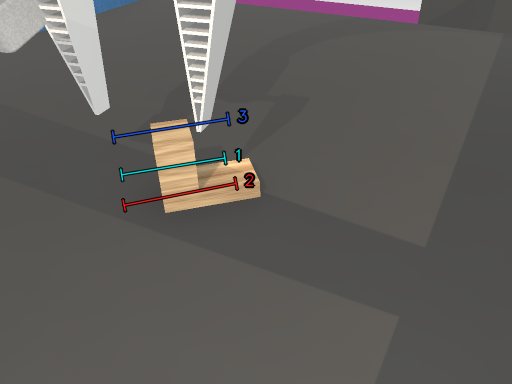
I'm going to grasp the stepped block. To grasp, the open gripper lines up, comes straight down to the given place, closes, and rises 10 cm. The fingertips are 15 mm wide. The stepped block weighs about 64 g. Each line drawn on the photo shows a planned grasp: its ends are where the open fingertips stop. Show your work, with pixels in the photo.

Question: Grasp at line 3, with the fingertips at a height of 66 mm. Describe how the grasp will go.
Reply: Open fingertips: [113, 137] and [228, 118]
Way in: clear.
Between the pads: nothing. They close 4 mm short of it.
Answer: The fingers miss it, and close on air.
